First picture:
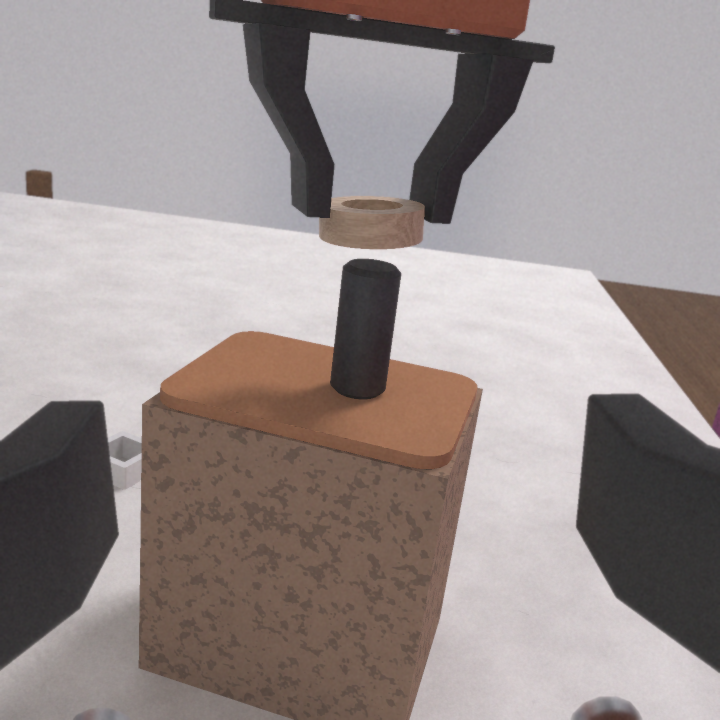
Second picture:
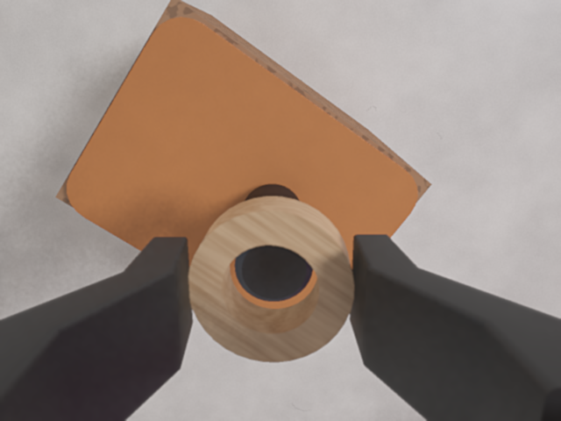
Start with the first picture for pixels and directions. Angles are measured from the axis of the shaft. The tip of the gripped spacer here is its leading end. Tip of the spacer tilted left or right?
Right
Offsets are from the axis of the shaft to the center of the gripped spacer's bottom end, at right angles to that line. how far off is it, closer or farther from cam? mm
farther, 4.2 mm
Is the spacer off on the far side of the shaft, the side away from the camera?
Yes
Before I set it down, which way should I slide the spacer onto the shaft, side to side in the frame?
Right
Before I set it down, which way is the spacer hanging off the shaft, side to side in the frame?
Left
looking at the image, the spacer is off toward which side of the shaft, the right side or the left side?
the left side
